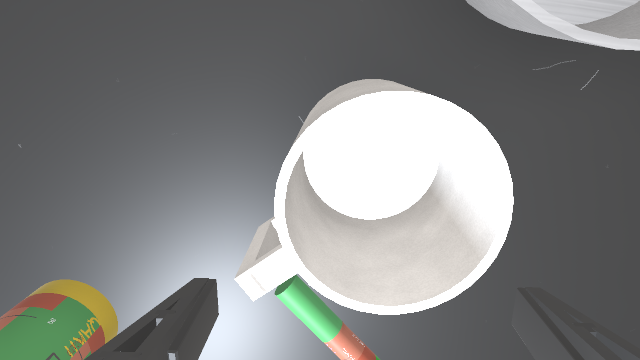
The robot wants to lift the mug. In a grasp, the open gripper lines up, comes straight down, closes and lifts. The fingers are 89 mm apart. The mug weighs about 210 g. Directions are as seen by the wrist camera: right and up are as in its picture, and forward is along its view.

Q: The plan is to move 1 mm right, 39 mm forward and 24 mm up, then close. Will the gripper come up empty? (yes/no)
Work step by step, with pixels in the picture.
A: Open fingertips: (243, 209) and (468, 214)
Their height above the table: 60 mm
Way in: a finger hits the mug at (496, 226).
Answer: yes

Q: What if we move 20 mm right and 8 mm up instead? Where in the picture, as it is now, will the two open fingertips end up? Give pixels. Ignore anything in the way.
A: (282, 269) and (579, 277)

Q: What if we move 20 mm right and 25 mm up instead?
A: (282, 216) and (579, 222)

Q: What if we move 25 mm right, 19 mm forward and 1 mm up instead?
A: (302, 278) and (561, 285)

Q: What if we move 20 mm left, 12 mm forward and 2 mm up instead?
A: (168, 281) and (436, 289)
